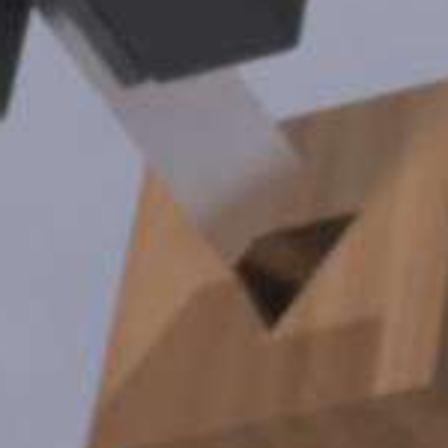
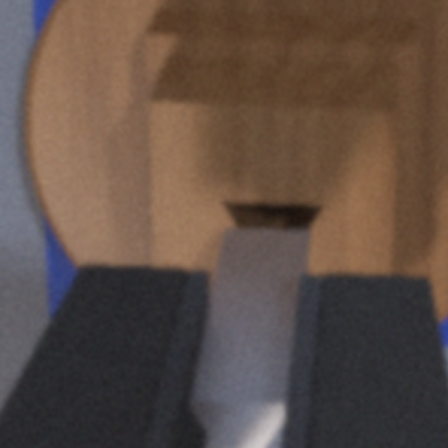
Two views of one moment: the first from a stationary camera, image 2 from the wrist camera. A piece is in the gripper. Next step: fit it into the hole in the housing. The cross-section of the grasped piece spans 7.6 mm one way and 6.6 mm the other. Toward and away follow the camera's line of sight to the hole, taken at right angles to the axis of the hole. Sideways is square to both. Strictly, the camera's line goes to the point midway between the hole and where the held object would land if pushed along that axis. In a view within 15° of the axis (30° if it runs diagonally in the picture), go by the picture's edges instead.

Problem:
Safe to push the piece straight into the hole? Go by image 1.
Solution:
Yes. It's lined up and straight, so guide it straight in.
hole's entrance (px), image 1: [282, 263]
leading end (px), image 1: [241, 213]
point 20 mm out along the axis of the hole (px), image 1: [111, 29]
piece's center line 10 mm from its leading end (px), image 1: [156, 96]
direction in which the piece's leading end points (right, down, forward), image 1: [0.51, 0.67, 0.54]
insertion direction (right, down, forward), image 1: [0.51, 0.67, 0.54]
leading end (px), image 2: [268, 252]
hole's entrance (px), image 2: [273, 231]
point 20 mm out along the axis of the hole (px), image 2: [258, 320]
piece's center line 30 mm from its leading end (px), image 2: [244, 401]
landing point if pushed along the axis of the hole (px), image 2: [271, 233]
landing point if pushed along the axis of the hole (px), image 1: [280, 266]
